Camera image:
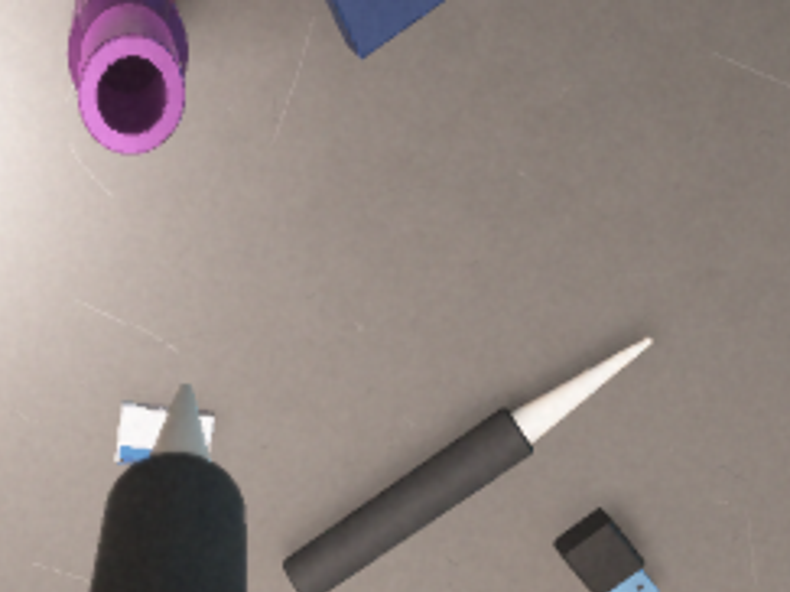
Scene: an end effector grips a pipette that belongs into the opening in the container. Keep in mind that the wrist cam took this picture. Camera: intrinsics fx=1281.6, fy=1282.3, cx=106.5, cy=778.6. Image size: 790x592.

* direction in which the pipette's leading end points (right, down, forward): [0.08, -0.60, 0.80]

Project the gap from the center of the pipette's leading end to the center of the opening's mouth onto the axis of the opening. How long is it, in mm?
Hard to tell when looking along the axis: about 35 to 58 mm. A look from the side would settle it.
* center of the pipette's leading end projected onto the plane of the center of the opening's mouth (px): (169, 273)

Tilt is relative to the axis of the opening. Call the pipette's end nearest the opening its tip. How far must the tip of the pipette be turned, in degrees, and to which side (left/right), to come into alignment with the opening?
4 degrees, left

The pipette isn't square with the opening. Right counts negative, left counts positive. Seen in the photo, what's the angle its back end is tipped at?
4°

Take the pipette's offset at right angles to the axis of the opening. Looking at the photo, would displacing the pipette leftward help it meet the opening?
Yes

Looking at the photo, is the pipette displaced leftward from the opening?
No
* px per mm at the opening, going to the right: 6.8
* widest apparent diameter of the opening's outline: 80 px
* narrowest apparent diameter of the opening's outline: 71 px

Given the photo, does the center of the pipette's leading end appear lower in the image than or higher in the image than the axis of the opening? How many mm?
lower, 25 mm

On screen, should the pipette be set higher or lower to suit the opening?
higher
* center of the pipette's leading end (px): (185, 390)
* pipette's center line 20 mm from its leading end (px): (180, 453)
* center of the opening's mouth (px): (131, 96)
